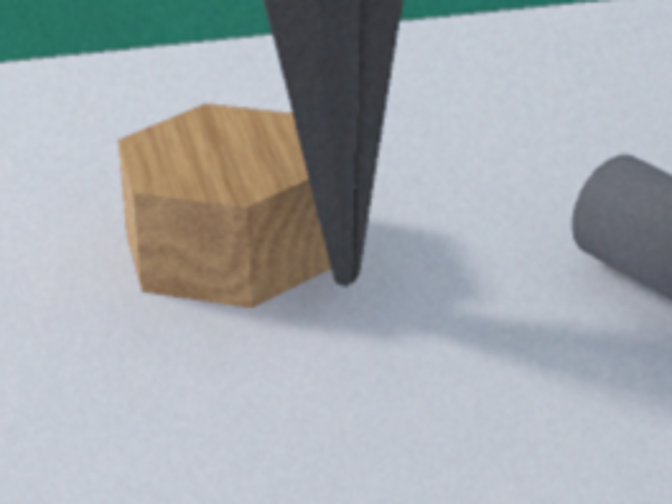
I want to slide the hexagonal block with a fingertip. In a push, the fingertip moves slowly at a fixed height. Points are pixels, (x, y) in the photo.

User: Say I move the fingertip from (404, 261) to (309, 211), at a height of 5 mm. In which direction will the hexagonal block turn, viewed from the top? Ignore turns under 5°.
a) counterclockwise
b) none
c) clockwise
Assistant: a
